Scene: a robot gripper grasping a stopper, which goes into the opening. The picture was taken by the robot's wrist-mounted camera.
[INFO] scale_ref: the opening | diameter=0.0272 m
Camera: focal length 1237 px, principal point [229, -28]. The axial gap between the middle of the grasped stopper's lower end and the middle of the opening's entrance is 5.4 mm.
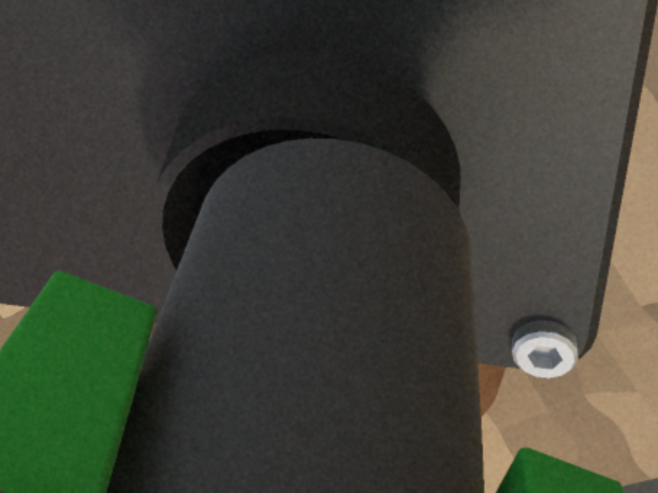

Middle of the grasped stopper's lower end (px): [332, 247]
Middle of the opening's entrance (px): [300, 243]
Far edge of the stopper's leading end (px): [314, 341]
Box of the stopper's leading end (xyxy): [199, 138, 470, 345]
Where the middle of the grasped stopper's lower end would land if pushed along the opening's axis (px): [338, 207]
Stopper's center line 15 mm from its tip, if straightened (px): [311, 377]

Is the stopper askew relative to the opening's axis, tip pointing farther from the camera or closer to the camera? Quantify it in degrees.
0 degrees

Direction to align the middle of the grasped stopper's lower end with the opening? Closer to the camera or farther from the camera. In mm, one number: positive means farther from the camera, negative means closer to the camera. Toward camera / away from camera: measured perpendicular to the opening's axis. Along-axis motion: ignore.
+5.3

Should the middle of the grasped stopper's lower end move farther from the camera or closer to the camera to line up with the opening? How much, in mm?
5.3 mm farther

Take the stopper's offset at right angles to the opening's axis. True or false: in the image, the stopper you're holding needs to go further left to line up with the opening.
True

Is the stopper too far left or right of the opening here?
right
